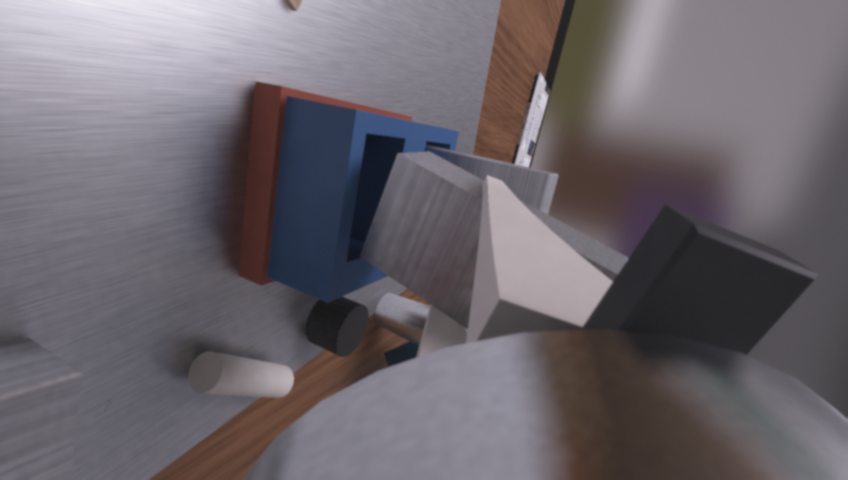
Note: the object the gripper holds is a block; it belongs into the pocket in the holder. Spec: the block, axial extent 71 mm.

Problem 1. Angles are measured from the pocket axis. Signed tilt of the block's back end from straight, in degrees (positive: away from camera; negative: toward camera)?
+2.1°

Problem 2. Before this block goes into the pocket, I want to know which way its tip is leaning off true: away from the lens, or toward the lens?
Toward the lens

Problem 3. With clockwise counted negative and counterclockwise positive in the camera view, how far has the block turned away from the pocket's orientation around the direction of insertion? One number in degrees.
+3.9°

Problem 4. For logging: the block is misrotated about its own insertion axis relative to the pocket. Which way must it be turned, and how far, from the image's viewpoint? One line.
clockwise 3.9 degrees

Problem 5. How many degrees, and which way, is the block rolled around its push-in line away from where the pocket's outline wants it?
3.9° counterclockwise.

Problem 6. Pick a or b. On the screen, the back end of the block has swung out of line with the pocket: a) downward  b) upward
a

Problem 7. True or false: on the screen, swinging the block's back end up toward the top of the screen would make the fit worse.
False

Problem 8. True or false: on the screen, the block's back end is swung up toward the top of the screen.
False
